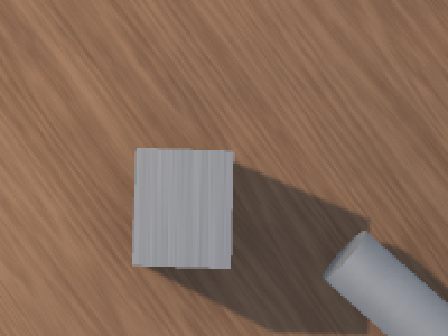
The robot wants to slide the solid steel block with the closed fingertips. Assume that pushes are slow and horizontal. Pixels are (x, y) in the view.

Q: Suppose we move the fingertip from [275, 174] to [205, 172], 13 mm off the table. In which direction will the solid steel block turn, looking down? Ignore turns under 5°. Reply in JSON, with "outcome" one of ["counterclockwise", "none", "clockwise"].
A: {"outcome": "counterclockwise"}
